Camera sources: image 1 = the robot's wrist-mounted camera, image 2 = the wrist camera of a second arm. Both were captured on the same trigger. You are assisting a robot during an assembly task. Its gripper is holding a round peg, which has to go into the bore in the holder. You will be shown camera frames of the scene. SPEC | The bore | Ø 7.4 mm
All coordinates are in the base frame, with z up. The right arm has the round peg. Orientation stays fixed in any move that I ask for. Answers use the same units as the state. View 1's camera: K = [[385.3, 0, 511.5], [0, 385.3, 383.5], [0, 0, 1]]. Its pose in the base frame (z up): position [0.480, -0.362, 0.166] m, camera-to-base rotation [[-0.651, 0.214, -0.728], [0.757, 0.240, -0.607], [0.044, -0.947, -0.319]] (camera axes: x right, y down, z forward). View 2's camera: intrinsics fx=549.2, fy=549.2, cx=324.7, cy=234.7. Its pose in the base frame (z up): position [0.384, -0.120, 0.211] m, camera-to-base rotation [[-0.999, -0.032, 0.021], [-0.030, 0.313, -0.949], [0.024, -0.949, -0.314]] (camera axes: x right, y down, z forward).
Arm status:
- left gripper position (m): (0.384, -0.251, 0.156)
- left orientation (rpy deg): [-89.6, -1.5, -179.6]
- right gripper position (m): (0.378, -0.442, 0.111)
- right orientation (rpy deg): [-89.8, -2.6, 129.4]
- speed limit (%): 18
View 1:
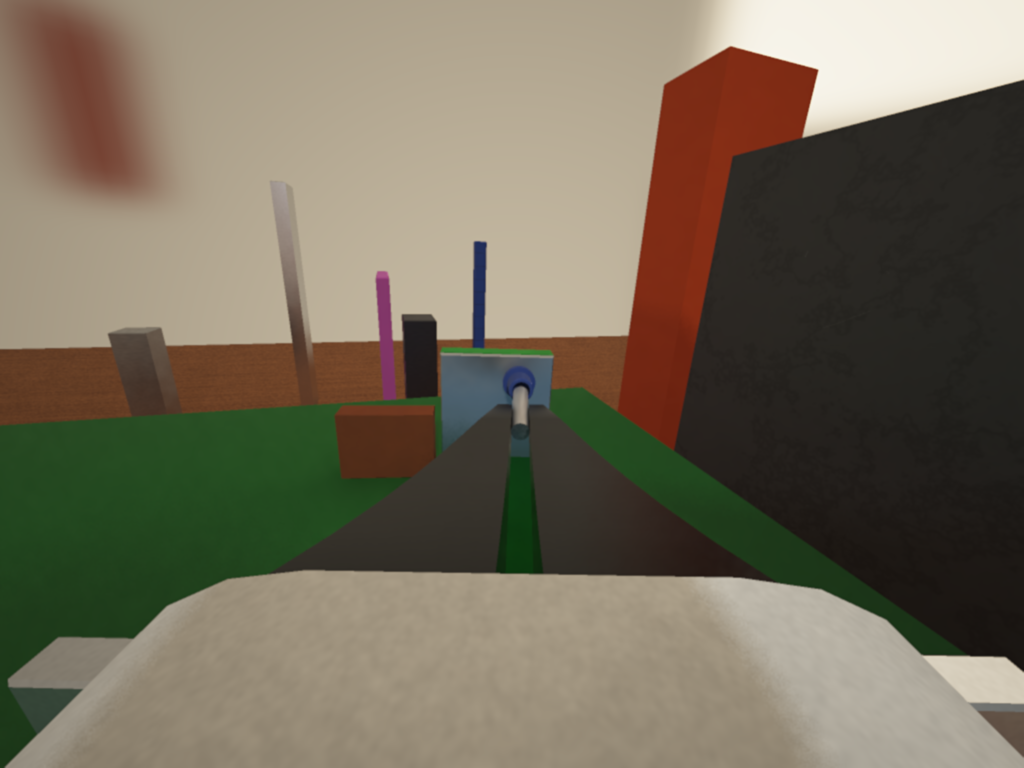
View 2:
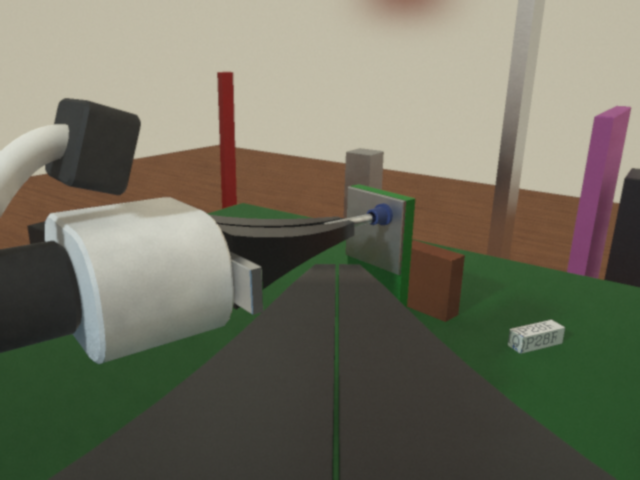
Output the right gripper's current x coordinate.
0.378

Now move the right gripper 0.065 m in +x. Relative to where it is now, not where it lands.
(0.065, 0.000, 0.000)
